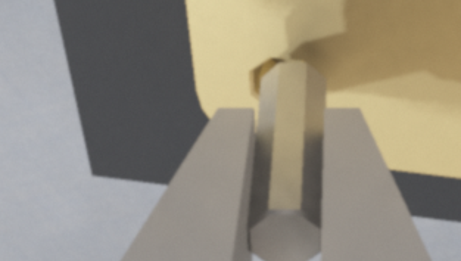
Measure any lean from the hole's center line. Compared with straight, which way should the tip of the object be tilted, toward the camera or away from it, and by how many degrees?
Toward the camera, 10.8°

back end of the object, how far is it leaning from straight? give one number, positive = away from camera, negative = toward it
-10.8°

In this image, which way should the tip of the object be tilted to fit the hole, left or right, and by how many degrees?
Right, 7.3 degrees

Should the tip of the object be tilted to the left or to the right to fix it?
The tip should be tilted to the right.

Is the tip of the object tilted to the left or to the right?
The tip is tilted to the left.

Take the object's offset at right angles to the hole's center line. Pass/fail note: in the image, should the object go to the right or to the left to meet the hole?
To the left

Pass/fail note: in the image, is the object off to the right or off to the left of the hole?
Off to the right

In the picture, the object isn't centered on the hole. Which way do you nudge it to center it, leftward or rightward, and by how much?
Leftward, 1 mm

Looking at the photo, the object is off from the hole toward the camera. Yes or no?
Yes

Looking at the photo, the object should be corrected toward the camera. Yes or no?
No
